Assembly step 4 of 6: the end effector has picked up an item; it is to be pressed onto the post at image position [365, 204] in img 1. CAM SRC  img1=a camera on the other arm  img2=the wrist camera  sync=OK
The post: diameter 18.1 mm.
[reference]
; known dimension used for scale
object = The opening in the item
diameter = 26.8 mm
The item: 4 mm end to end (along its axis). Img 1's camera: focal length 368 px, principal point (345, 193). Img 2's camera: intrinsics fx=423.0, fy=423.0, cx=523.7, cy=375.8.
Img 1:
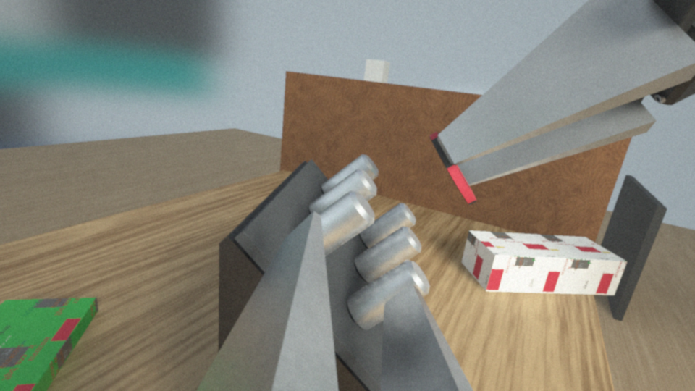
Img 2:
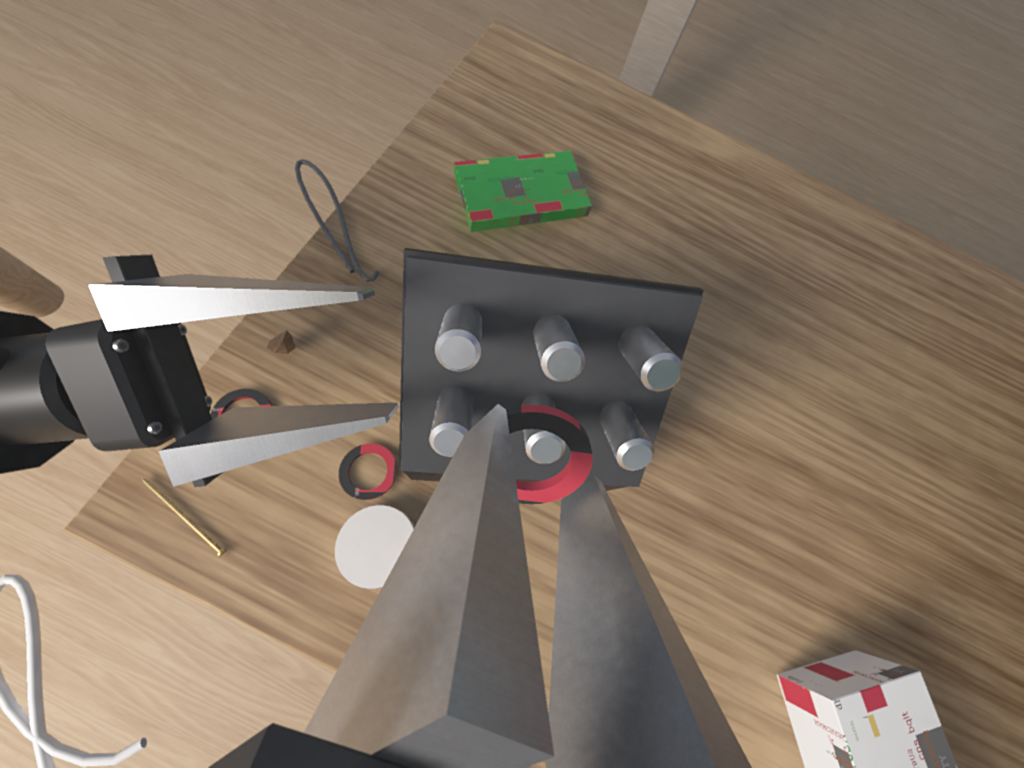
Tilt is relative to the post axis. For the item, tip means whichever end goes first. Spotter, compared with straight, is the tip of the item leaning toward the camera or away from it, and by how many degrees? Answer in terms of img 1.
Away from the camera, 2°
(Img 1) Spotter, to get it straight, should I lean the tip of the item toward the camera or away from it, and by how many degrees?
Toward the camera, 2°
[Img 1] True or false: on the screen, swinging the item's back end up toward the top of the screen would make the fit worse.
False
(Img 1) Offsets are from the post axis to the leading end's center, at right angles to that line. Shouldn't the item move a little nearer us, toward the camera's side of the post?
Yes
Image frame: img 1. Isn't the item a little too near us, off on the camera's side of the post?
No
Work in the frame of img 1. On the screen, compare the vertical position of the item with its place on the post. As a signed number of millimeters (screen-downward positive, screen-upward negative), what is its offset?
+9.4 mm
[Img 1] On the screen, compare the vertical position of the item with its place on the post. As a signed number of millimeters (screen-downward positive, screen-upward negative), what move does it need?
-9.4 mm
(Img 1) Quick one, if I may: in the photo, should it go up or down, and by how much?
Up, 9.4 mm
